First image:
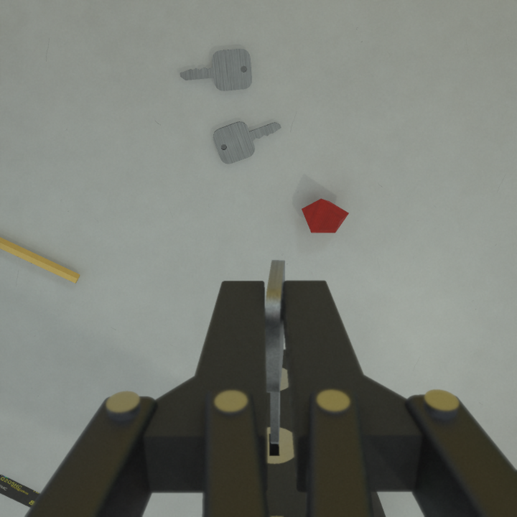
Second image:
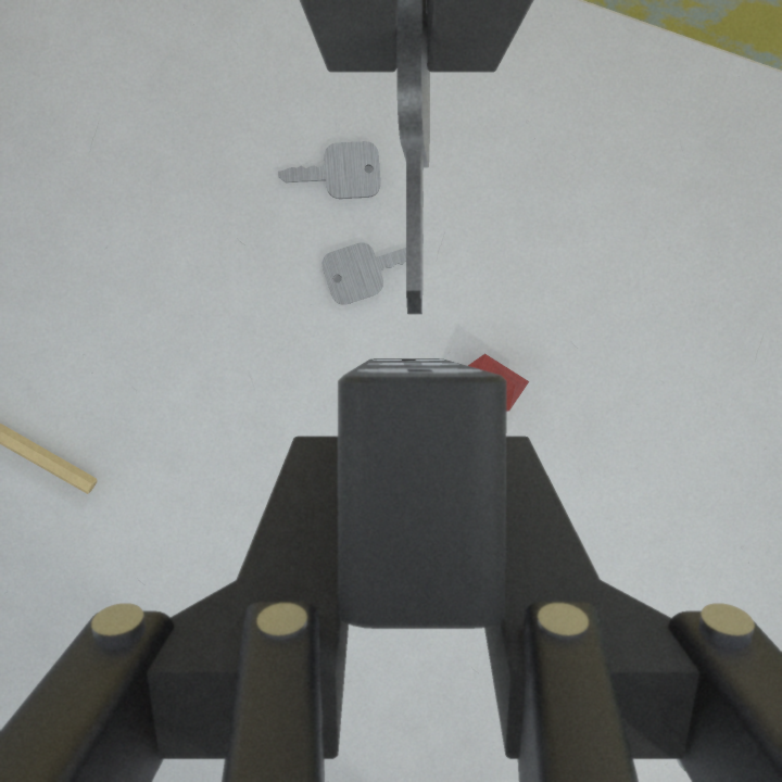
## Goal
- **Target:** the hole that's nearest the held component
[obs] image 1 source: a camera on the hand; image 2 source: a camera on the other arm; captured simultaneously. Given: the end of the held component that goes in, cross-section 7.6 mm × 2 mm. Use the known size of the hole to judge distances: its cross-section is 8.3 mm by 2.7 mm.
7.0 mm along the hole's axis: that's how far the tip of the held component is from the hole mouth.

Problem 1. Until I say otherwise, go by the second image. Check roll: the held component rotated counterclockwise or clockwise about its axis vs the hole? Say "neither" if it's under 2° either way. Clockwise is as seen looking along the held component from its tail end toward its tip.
Clockwise

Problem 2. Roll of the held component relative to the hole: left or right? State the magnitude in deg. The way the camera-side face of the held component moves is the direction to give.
Left, 5°

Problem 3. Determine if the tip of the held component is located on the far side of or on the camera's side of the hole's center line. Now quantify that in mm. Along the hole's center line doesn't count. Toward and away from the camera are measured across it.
Camera's side, 6.1 mm
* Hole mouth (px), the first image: (274, 444)
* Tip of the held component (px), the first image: (275, 440)
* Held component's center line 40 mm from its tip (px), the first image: (276, 300)
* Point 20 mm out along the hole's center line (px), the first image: (274, 383)
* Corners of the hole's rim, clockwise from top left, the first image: (268, 433), (278, 433), (279, 456), (269, 456)
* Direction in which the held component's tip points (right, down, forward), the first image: [0.01, 0.92, 0.39]
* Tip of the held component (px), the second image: (415, 314)
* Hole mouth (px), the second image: (412, 364)
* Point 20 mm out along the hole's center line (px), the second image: (413, 225)
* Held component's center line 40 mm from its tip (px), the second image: (415, 16)
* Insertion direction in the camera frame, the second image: [0.00, 1.00, 0.05]
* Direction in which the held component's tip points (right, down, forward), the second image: [0.00, 1.00, 0.05]
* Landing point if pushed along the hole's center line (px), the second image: (414, 365)
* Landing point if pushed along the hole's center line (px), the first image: (275, 461)
